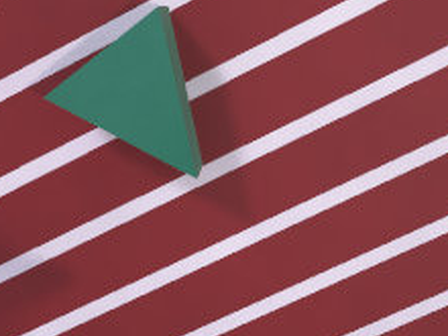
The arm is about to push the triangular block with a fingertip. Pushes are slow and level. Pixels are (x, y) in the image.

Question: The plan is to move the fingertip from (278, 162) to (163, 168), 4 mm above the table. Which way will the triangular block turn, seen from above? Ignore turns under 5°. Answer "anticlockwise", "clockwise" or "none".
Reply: clockwise
